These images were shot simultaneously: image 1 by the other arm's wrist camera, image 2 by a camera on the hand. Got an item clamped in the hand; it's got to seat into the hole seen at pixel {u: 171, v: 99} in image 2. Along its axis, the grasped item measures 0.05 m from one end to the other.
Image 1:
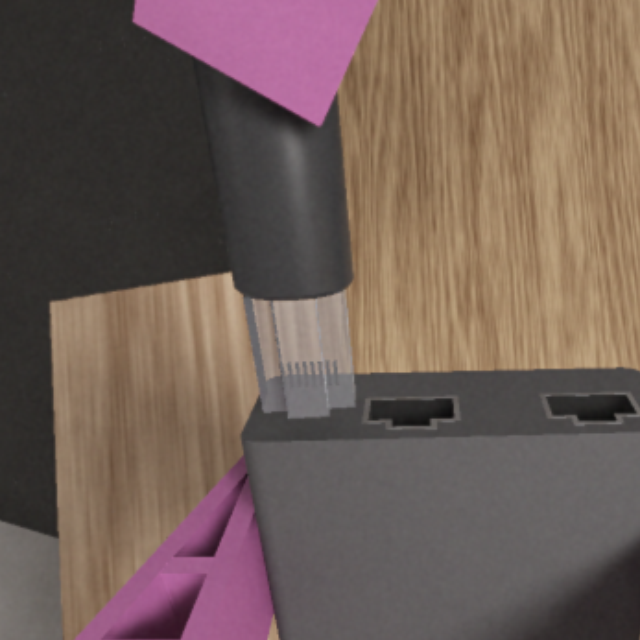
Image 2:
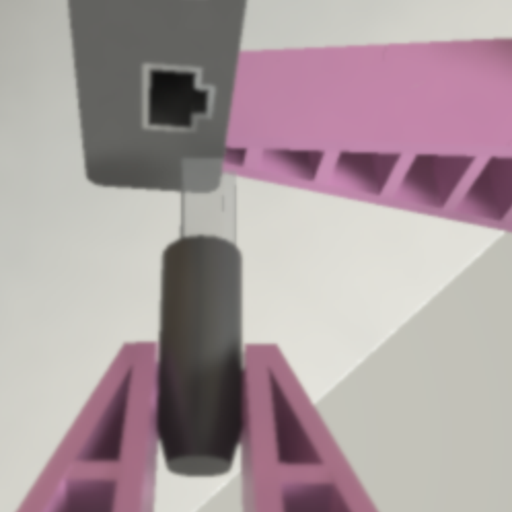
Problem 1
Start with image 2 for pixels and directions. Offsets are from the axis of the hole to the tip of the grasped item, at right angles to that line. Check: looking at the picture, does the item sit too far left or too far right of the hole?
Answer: Too far right

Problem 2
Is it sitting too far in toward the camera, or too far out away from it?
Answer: Too far out away from it

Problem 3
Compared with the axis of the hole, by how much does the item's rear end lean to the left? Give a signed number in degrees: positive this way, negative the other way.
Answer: -1

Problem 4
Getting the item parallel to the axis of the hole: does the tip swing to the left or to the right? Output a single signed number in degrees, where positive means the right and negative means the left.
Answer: 1

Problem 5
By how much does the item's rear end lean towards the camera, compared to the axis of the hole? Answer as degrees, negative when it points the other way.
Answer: 0
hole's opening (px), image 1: [411, 409]
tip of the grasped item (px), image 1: [310, 400]
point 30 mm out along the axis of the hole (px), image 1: [401, 177]
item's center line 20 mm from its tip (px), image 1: [289, 241]
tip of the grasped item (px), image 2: [203, 179]
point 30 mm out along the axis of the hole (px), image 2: [160, 271]
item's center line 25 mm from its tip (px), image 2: [201, 313]
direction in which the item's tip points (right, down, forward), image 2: [0.02, -0.95, 0.32]
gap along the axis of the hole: 4.3 mm
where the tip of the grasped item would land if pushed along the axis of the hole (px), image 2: [204, 158]
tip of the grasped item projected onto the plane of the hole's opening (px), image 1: [314, 429]
